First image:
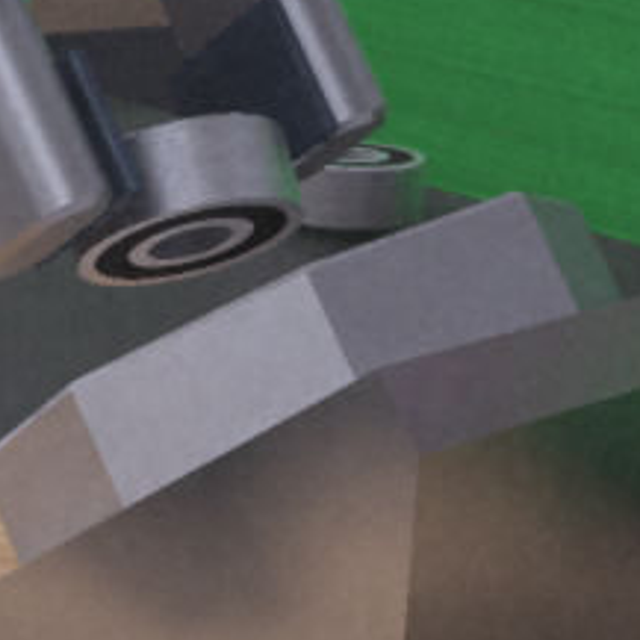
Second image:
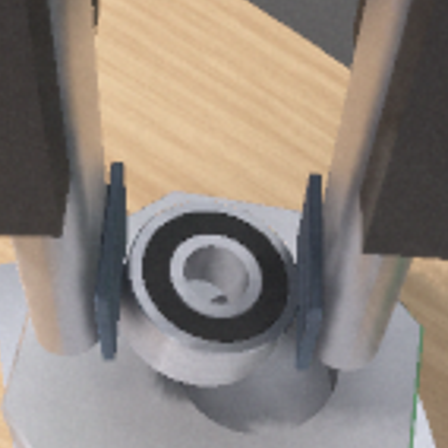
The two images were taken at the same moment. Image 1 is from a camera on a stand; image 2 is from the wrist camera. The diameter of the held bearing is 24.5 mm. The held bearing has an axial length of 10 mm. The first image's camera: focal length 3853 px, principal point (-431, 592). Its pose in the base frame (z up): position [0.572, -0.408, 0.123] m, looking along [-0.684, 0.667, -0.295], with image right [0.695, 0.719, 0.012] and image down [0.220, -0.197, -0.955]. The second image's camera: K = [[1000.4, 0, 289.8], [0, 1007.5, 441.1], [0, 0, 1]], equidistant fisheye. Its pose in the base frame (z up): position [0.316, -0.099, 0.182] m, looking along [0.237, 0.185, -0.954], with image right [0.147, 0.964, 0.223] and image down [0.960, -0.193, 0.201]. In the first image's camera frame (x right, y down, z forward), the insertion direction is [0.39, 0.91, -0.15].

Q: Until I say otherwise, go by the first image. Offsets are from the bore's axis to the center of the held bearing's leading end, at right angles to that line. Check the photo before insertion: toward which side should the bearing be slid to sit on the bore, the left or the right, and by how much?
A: The right, 8 mm
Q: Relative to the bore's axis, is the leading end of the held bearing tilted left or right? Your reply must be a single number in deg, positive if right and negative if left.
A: -9.6
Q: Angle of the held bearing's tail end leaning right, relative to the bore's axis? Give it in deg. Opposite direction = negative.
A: 9.6
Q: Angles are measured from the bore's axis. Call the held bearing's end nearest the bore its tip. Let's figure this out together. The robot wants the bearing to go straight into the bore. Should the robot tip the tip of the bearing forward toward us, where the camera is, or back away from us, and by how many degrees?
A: Back away from us, 7.8 degrees.
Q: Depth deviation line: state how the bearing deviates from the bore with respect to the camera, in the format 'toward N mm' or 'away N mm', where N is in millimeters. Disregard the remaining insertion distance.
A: toward 5 mm
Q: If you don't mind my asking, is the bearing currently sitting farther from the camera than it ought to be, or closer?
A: closer
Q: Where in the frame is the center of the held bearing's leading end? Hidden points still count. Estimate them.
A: (190, 242)
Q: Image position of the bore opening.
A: (312, 319)
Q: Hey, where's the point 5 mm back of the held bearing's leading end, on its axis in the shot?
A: (179, 199)
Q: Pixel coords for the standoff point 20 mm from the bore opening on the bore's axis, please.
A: (234, 151)
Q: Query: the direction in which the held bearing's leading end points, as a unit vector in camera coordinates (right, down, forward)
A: [0.20, 0.95, -0.24]
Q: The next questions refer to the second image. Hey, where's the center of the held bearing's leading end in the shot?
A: (199, 308)
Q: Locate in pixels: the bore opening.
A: (258, 358)
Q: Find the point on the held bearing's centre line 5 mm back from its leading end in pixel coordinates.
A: (208, 291)
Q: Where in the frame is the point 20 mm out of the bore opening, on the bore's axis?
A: (268, 291)
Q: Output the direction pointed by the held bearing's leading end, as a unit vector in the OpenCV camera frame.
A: [-0.31, 0.36, 0.88]
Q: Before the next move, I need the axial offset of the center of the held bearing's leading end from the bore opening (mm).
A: 12 mm
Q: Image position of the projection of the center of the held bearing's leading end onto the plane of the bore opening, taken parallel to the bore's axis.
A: (198, 347)
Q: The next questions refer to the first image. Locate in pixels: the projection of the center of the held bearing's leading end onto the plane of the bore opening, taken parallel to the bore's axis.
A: (238, 346)
